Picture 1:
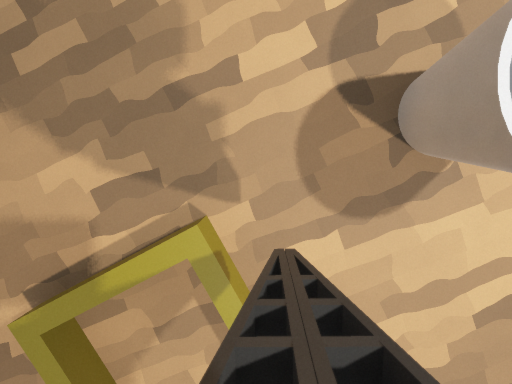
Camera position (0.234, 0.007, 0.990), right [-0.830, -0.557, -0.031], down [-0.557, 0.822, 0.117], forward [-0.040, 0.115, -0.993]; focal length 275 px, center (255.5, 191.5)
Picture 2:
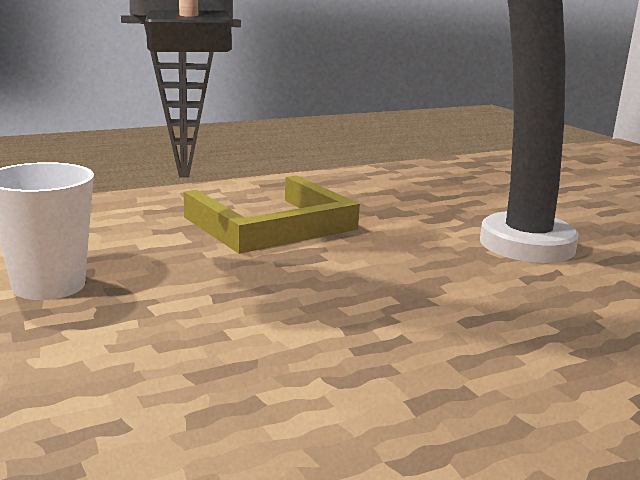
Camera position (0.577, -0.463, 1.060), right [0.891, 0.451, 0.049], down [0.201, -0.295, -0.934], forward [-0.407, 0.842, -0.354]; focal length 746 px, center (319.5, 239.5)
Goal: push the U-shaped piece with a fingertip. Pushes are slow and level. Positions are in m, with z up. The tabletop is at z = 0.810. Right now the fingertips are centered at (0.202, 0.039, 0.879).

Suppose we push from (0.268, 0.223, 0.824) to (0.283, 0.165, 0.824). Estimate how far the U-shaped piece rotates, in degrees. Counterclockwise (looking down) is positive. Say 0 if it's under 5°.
-16
